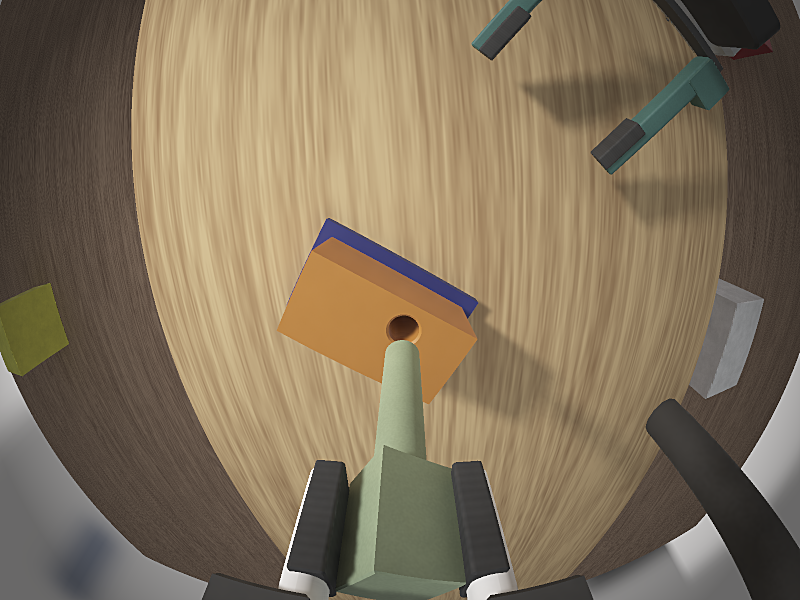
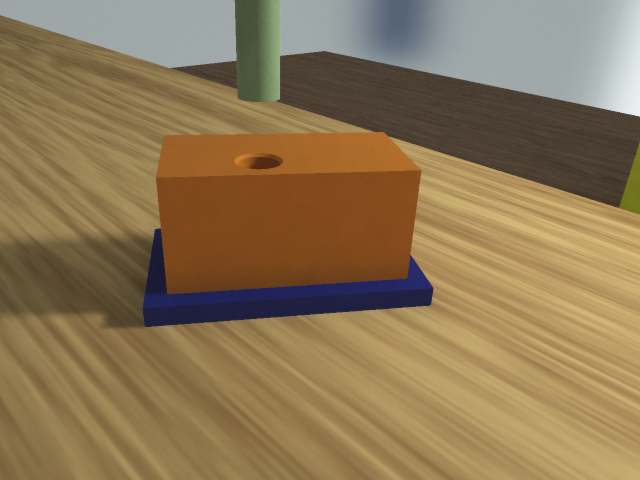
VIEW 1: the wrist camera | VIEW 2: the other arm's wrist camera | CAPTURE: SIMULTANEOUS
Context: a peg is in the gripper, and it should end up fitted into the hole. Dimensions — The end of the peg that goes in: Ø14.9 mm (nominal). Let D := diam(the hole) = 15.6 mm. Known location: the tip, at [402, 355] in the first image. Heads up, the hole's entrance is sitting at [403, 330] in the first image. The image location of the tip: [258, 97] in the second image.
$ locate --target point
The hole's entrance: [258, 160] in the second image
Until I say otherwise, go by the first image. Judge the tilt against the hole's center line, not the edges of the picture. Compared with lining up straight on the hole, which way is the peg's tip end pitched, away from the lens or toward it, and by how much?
Toward the lens, 2°

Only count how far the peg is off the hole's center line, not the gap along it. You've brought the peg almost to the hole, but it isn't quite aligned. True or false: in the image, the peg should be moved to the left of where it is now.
False

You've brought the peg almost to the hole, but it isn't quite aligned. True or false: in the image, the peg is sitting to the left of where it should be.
True

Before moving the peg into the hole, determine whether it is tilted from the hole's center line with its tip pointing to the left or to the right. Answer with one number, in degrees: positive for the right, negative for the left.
1
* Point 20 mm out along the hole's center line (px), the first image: [404, 350]
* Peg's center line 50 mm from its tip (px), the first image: [400, 439]
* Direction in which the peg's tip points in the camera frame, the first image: [0.02, -0.36, 0.93]
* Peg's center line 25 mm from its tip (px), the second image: [257, 21]
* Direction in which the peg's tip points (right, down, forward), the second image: [-0.03, 0.90, 0.43]
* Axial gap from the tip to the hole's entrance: 2.28 cm
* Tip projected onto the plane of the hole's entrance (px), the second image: [259, 159]
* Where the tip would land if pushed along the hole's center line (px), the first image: [402, 332]
